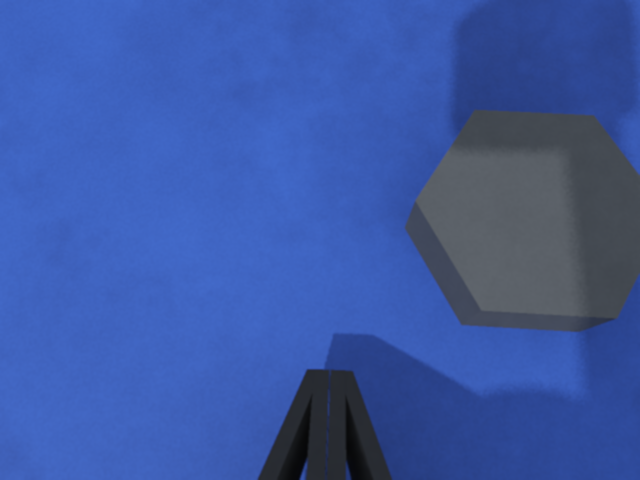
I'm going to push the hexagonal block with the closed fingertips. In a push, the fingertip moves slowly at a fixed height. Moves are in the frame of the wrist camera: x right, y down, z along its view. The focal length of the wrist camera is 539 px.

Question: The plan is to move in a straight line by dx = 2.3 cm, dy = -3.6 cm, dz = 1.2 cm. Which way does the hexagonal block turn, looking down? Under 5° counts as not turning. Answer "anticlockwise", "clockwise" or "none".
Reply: clockwise
